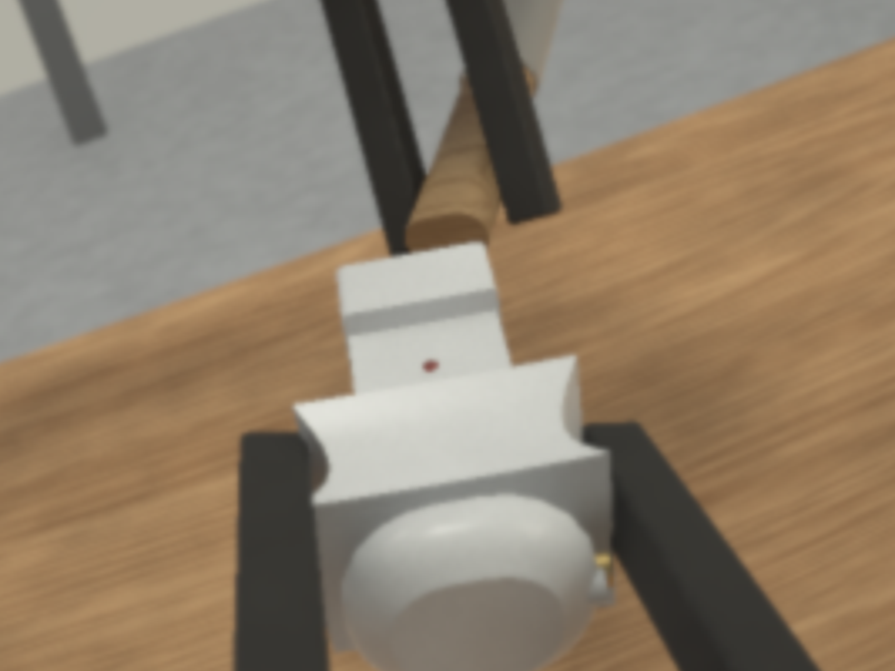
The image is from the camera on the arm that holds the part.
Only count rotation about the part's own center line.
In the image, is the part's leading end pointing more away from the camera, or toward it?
away

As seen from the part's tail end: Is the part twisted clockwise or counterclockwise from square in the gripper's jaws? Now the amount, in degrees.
11.1 deg counterclockwise
